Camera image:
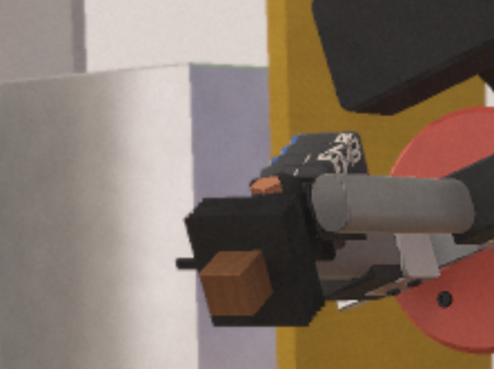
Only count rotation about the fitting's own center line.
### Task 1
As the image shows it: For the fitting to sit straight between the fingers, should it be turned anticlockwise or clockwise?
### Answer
anticlockwise

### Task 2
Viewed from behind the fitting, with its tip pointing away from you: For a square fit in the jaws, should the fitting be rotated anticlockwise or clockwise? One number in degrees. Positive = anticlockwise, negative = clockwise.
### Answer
-21.3

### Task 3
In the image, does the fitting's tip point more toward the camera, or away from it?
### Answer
toward
